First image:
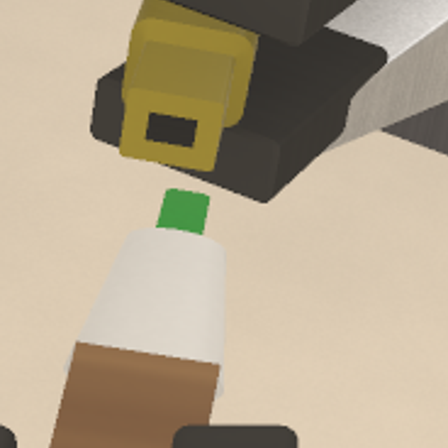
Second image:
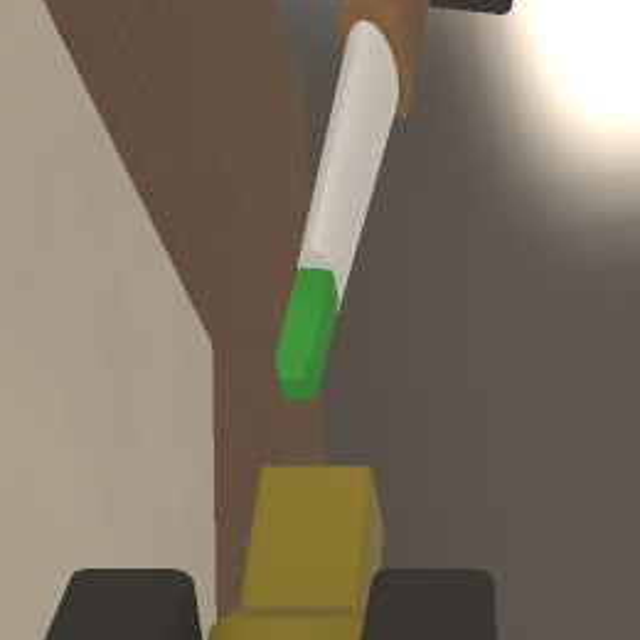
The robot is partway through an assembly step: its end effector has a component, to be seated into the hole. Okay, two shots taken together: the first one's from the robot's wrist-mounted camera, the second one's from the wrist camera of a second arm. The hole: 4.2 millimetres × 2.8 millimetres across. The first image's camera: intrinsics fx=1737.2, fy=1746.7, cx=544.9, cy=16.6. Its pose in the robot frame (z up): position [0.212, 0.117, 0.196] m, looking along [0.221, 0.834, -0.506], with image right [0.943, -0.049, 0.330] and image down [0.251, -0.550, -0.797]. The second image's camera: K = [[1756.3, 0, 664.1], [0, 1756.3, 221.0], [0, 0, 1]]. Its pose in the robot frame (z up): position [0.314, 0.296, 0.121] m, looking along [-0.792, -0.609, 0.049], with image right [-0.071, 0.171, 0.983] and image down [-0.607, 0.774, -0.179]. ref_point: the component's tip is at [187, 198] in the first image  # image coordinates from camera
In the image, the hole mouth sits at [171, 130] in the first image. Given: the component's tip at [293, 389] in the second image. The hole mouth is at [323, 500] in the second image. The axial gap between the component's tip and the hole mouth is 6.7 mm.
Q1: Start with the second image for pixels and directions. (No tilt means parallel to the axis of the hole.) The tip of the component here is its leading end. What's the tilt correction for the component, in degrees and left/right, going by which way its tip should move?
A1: 4.8° right
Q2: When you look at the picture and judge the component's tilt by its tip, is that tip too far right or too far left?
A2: The tip is too far left.
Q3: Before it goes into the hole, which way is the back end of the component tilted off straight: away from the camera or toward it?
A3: The back end is tilted 1.5° toward the camera.
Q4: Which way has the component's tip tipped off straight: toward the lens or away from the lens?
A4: Away from the lens, by 1.5°.
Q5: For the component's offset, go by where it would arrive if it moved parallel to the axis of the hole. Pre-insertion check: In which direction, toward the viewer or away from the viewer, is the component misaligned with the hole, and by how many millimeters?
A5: Toward the viewer, 2.1 mm
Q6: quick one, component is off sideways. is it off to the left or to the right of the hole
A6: to the left
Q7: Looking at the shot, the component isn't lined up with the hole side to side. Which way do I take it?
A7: Right
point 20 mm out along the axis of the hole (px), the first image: [135, 254]
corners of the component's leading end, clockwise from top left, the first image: [174, 188], [203, 193], [200, 209], [171, 204]
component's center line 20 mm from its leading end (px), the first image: [159, 317]
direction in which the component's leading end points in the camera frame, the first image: [-0.09, -0.33, 0.94]
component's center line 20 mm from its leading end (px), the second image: [351, 158]
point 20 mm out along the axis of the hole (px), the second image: [355, 254]
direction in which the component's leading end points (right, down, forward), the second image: [-0.08, 0.77, -0.63]
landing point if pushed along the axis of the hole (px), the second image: [279, 479]
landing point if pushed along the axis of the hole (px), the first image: [197, 159]
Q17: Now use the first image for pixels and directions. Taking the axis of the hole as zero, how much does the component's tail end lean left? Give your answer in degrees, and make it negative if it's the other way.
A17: -0.1
